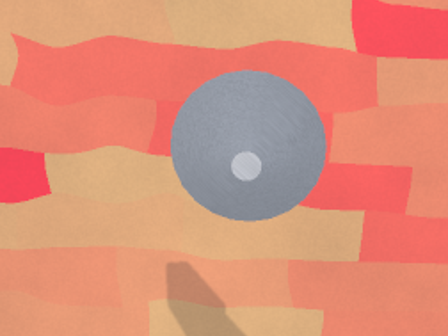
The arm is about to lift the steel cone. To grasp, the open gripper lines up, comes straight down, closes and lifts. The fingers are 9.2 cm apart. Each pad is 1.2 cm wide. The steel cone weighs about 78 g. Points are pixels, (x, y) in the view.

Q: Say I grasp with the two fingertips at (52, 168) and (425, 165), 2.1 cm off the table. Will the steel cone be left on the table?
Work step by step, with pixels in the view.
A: Way in: clear.
Between the pads: nothing. They close 0.3 cm short of it.
Answer: Yes.
